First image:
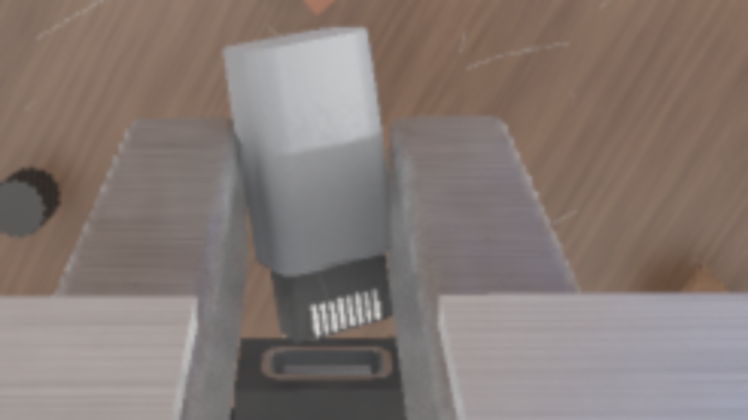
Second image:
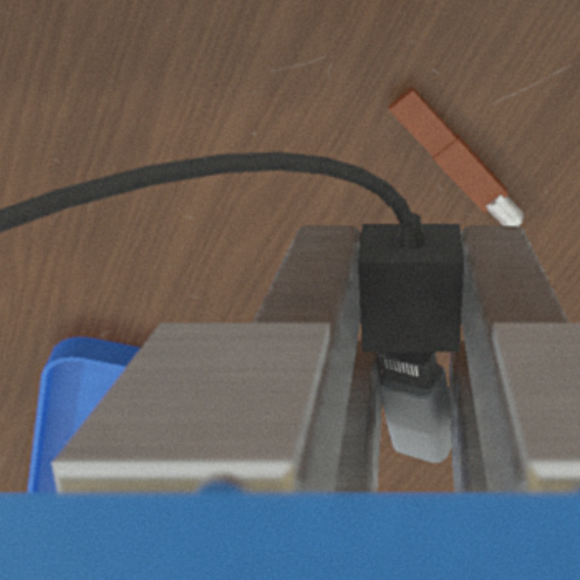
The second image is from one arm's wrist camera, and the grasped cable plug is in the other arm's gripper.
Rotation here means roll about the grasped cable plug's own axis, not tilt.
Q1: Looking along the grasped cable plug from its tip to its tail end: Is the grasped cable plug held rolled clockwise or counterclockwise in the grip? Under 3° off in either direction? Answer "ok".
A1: clockwise
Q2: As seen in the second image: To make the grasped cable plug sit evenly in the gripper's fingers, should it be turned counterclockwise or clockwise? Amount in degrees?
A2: counterclockwise, 24.6°
